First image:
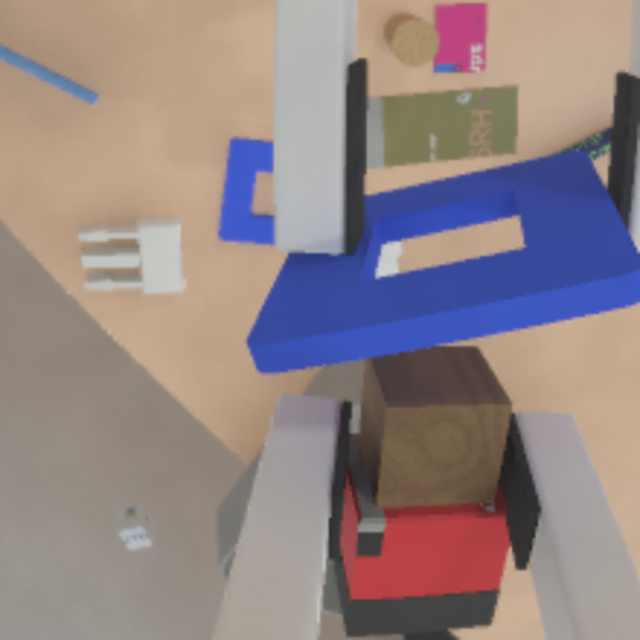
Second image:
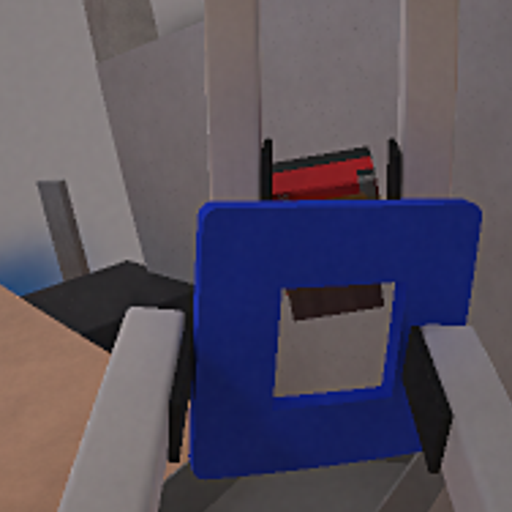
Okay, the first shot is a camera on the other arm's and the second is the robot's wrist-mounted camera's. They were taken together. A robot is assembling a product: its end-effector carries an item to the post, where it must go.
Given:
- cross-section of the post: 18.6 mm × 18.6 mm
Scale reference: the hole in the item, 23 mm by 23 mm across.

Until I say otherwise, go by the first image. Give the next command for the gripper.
Swing the item's back end 19 deg right and 5 deg farther from the camera, pivoting on its leading end. Roll it 15 deg counterclockwise, as seen from its back end. Move the item 4.9 mm closer to the camera. Then push it straight on.
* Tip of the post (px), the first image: (436, 374)
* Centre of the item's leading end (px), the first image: (449, 259)
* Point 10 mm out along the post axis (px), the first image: (444, 314)
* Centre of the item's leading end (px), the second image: (331, 336)
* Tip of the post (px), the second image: (331, 273)
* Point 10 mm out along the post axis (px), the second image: (332, 295)
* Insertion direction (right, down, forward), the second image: [0.06, -0.24, 0.97]
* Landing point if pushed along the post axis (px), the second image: (329, 295)
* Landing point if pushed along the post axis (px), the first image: (436, 359)
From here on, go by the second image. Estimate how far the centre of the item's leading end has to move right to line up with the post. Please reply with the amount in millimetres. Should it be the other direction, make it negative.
0.7
